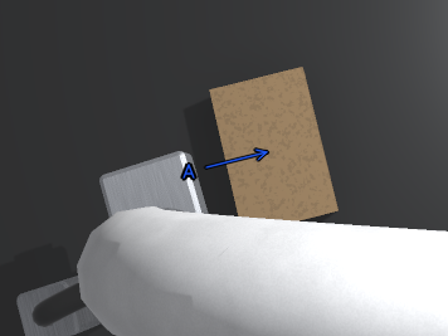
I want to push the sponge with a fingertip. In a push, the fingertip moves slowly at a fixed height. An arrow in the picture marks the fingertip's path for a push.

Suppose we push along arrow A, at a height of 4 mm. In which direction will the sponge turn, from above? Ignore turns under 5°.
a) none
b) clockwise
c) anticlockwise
a
